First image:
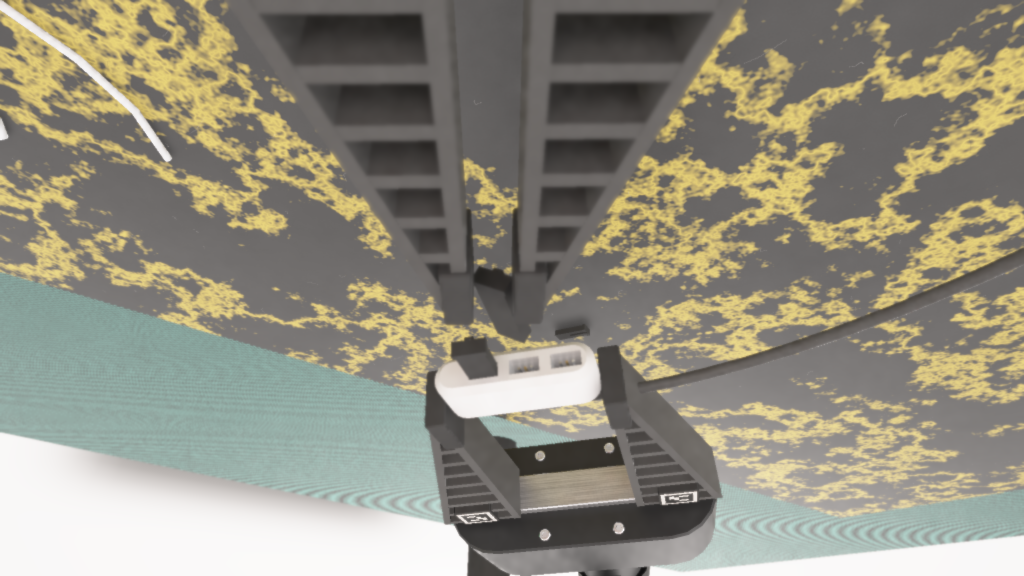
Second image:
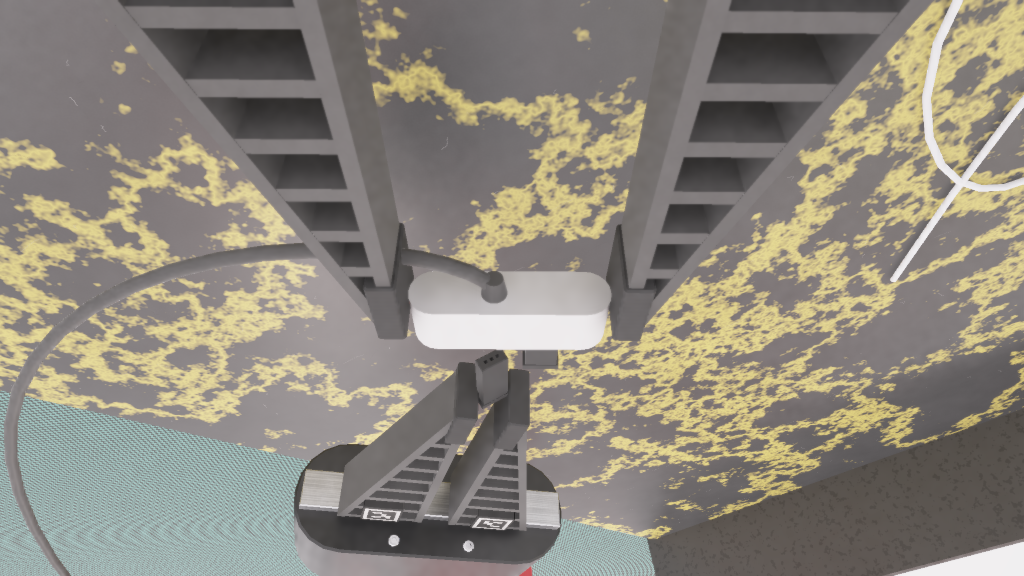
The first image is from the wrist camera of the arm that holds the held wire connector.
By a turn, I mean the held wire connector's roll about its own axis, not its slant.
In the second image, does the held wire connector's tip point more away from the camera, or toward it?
Toward
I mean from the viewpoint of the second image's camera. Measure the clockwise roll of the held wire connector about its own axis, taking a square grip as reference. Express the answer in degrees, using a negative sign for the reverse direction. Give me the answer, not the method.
-31
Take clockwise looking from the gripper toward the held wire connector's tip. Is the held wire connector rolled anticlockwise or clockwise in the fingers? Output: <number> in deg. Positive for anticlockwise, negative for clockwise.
-31
